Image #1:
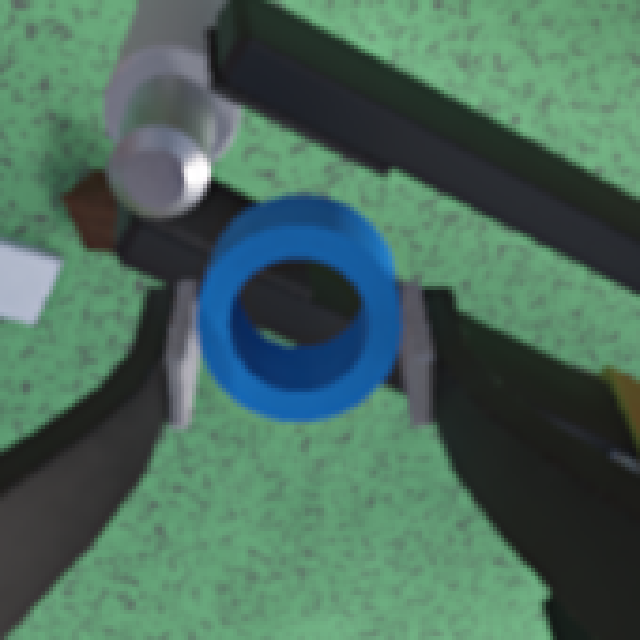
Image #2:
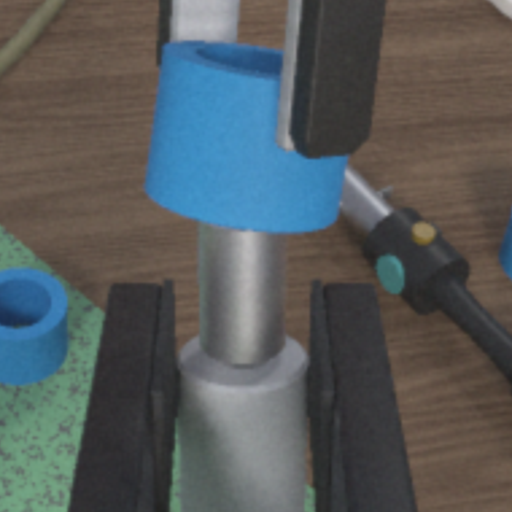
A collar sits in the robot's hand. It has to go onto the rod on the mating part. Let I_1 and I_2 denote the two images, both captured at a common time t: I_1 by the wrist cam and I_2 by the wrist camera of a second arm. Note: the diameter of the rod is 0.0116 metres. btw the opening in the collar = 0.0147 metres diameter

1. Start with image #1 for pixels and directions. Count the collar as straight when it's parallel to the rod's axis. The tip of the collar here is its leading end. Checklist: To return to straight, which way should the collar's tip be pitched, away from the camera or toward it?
The tip should be pitched 10° toward the camera.
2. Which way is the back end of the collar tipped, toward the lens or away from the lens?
Toward the lens
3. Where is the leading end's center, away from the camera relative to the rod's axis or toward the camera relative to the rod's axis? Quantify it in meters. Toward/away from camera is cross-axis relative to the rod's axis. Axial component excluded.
Away, 0.008 m
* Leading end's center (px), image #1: (301, 285)
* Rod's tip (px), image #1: (155, 178)
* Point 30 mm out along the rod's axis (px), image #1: (129, 294)
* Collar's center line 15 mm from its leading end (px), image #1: (298, 323)
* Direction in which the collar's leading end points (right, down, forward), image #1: [0.03, -0.25, 0.97]
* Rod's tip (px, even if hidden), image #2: (242, 198)
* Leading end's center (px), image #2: (240, 201)
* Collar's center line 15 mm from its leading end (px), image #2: (262, 68)
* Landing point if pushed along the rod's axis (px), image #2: (240, 263)
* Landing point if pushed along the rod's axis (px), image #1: (301, 257)
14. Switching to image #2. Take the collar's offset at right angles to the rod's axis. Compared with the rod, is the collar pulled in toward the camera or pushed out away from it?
Pulled in
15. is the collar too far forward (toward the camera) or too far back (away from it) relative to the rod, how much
too far forward, 20 mm
